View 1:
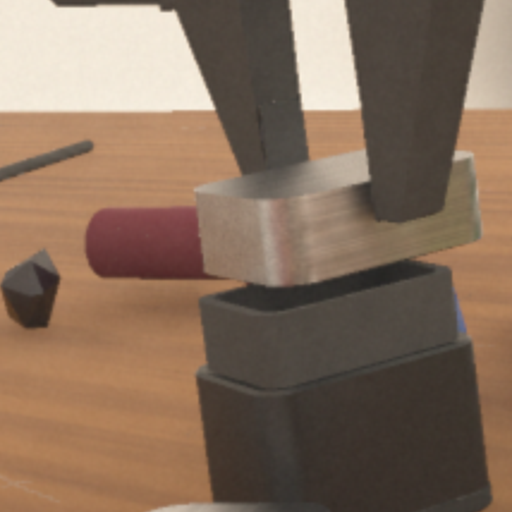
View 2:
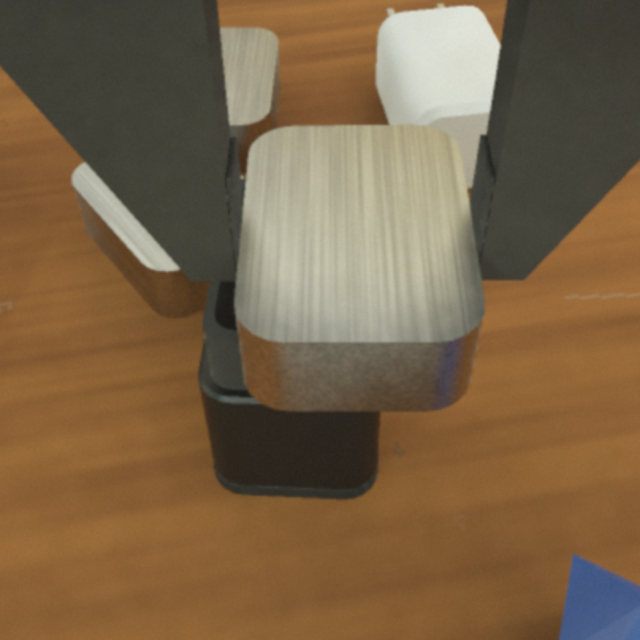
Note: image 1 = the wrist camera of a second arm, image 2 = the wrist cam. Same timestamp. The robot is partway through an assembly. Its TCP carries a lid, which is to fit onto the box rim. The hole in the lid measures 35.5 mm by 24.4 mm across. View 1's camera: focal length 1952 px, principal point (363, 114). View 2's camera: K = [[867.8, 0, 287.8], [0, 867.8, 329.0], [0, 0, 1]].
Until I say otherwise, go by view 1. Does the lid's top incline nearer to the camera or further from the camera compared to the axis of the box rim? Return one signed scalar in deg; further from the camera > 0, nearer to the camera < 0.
0

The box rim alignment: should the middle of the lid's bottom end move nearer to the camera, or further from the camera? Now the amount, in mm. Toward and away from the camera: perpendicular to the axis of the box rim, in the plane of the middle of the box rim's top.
nearer, 12.4 mm

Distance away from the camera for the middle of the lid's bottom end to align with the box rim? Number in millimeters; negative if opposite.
-12.4

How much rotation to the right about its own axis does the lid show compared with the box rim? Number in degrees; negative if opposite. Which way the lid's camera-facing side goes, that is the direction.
2

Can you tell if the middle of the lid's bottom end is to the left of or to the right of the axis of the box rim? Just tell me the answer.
right

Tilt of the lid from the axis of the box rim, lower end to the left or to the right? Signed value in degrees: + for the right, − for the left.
0

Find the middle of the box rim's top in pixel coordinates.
(324, 283)

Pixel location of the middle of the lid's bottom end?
(344, 254)

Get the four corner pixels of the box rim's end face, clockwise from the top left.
(189, 298), (378, 253), (460, 268), (263, 318)

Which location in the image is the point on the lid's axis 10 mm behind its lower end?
(336, 192)

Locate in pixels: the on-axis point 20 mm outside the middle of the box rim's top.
(308, 154)

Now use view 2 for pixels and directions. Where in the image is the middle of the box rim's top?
(294, 253)

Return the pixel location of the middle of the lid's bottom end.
(354, 293)

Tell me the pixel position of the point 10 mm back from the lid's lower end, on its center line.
(355, 240)

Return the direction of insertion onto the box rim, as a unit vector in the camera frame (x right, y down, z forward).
[0.04, 0.65, 0.76]

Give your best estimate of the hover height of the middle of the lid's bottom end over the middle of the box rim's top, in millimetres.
1.7 mm

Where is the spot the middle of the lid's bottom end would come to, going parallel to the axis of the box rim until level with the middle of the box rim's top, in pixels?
(353, 302)

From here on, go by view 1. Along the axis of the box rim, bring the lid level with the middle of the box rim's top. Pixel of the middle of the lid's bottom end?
(345, 264)
